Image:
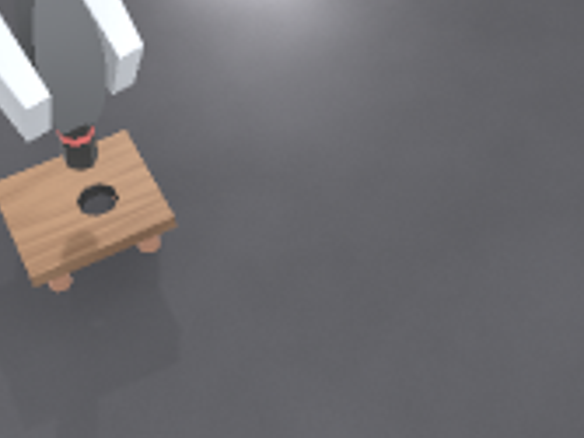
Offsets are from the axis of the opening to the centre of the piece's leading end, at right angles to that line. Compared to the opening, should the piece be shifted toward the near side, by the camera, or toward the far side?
Toward the near side, 5.5 mm.

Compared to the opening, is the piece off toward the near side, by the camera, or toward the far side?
Toward the far side, 5.5 mm.

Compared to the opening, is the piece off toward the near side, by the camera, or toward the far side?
Toward the far side, 5.5 mm.

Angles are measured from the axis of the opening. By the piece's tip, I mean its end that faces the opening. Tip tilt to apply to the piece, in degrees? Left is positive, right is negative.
-4°
